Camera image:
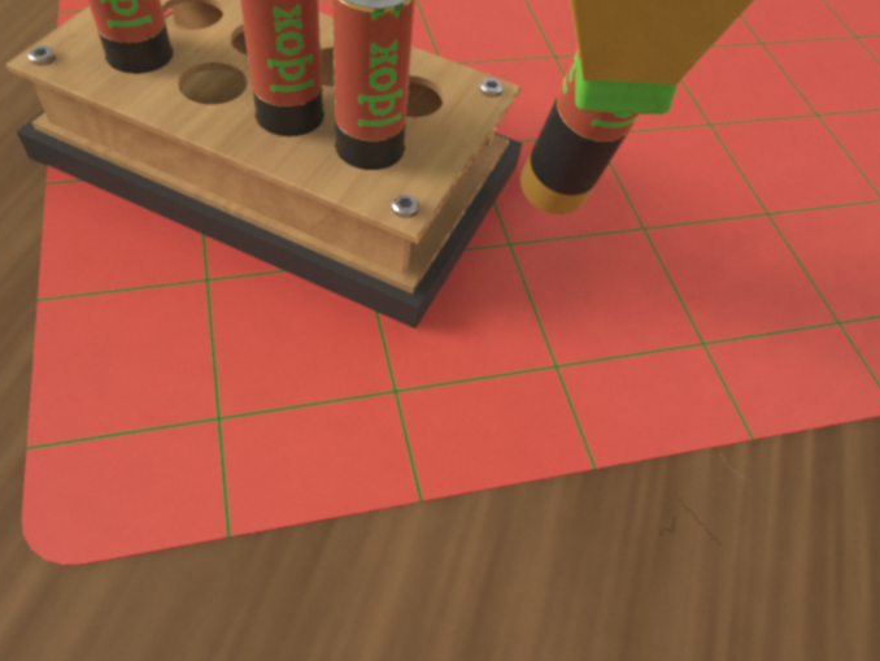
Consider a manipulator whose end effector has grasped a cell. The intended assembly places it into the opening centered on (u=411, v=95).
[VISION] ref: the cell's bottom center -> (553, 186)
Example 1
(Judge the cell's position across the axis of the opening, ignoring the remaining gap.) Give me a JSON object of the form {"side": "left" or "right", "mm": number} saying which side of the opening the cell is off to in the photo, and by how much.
{"side": "right", "mm": 33}

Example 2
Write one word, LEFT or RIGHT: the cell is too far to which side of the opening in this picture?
RIGHT

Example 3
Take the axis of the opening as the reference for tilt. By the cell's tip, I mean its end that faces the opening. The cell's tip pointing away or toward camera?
away

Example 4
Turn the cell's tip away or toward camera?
toward

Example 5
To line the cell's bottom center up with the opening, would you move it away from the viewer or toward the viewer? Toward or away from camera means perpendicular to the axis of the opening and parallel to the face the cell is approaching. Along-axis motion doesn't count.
Away

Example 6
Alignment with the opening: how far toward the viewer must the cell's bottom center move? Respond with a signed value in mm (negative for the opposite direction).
-23

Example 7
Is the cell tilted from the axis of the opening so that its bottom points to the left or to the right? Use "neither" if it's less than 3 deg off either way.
Left

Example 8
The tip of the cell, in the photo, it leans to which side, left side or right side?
left
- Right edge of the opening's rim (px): (443, 101)
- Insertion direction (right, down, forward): [-0.09, 0.54, 0.83]
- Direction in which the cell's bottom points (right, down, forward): [-0.16, 0.37, 0.91]
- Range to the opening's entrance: 17.2 cm
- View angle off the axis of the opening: 53 deg
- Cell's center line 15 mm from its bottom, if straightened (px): (572, 126)
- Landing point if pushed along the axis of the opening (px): (552, 191)
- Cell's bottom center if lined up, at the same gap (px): (411, 90)
